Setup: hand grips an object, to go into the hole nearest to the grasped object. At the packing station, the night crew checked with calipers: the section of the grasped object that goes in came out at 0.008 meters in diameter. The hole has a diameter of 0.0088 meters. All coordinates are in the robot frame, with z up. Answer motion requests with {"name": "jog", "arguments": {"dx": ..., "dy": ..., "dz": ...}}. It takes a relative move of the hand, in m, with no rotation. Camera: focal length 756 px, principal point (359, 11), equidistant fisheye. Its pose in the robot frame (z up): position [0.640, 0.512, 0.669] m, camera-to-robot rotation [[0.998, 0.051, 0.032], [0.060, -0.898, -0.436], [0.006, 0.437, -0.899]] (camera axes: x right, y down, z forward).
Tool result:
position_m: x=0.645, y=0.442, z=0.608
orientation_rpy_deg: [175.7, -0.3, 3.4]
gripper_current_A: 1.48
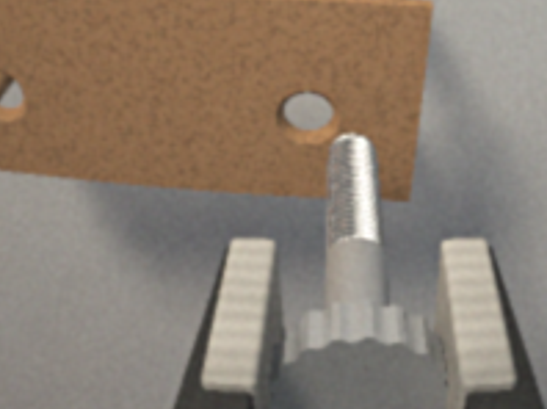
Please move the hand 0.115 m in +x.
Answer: {"name": "jog", "arguments": {"dx": 0.115, "dy": 0.000, "dz": 0.000}}
